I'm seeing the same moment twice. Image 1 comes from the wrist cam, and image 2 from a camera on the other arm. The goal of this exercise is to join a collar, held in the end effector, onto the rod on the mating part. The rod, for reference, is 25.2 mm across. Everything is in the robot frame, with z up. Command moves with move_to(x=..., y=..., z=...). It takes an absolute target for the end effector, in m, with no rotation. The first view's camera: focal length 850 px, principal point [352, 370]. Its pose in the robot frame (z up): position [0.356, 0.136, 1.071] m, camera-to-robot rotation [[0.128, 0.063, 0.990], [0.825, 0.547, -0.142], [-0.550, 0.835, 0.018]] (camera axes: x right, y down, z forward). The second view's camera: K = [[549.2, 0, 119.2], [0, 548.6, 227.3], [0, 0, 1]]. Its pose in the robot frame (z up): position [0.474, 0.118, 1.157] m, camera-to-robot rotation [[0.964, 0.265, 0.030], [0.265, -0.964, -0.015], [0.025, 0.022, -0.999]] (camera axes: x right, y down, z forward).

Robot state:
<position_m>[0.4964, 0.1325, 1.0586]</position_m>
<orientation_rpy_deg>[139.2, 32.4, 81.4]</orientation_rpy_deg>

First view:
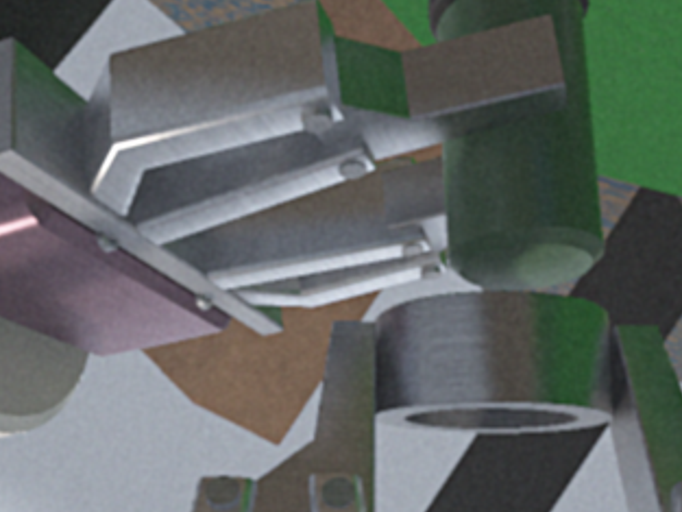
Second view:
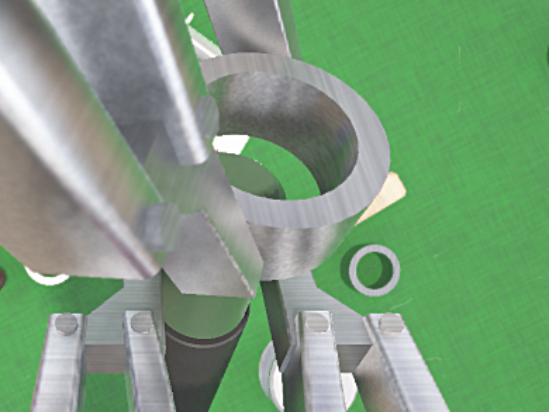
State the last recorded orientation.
[139.2, 32.4, 81.4]

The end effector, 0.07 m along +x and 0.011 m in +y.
move_to(x=0.5664, y=0.1435, z=1.0586)
